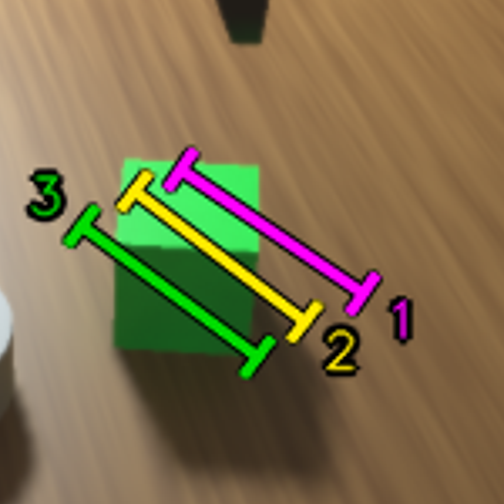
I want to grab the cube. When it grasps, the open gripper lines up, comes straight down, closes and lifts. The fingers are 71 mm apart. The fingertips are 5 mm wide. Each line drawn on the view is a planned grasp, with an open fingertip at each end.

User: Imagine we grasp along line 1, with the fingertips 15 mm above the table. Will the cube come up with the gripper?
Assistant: No
